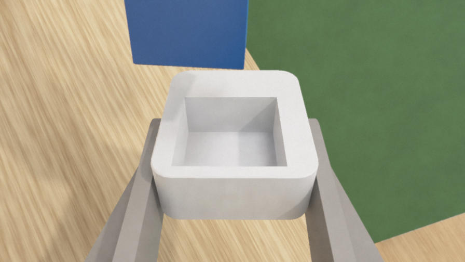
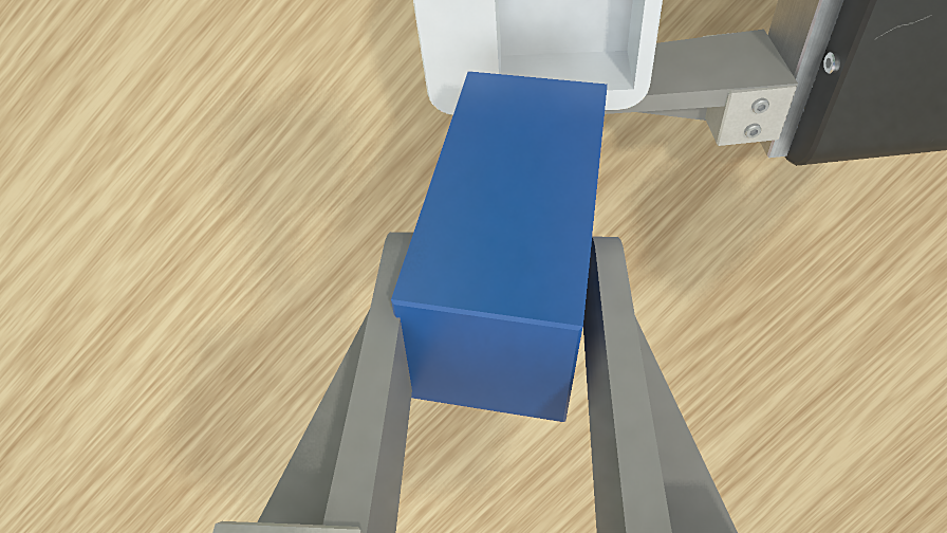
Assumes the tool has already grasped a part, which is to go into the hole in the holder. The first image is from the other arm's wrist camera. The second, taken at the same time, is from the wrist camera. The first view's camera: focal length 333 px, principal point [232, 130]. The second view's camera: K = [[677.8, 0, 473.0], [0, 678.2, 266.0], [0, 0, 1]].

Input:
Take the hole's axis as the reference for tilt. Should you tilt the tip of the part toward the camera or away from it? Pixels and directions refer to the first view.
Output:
away
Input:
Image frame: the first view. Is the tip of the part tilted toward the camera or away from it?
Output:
toward
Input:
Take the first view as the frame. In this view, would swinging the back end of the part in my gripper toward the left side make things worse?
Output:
No
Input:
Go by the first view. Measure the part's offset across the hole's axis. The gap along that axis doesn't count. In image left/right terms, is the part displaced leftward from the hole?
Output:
Yes
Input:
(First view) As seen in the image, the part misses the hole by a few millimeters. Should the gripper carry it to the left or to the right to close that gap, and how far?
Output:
To the right, 9 mm
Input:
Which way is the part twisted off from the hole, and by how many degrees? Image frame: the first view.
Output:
Clockwise, 3.3°
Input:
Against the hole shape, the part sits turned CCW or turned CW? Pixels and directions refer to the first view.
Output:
CW
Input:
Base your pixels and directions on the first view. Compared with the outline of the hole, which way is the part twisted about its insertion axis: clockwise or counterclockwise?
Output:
It's twisted clockwise.
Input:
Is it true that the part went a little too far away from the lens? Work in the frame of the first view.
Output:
Yes
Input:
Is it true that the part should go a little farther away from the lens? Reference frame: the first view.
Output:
No
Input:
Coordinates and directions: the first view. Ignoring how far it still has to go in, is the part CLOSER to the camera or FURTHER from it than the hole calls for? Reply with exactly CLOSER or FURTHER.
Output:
FURTHER
